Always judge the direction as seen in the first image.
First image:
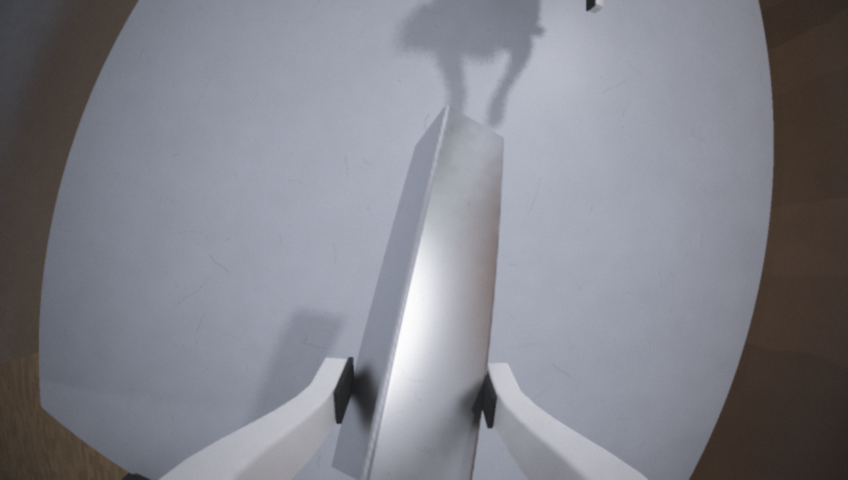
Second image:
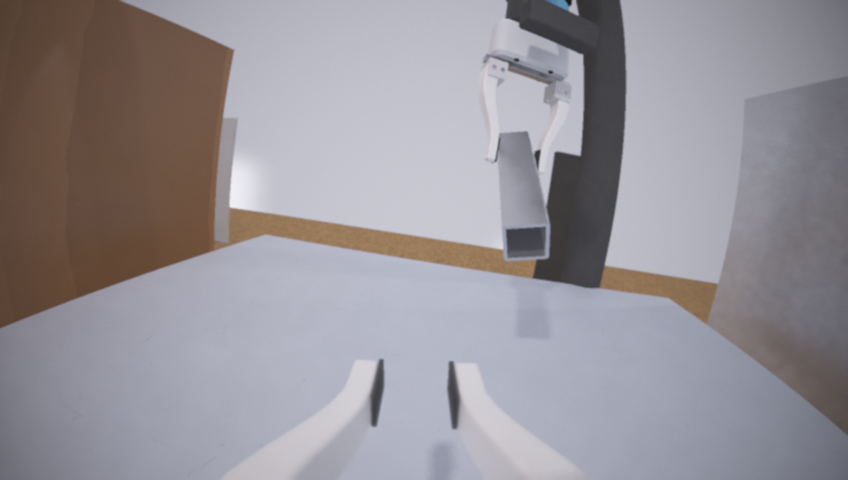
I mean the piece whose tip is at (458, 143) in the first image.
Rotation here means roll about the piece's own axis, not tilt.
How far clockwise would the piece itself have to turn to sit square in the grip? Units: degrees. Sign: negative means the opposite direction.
-26
